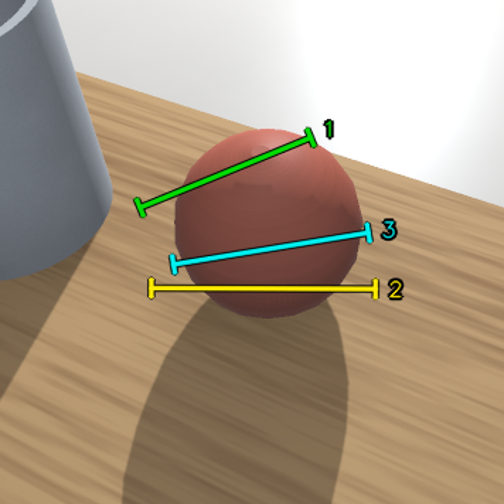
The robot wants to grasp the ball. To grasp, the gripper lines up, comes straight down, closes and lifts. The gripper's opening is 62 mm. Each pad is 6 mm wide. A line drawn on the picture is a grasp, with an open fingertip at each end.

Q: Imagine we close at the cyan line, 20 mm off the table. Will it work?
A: Yes.
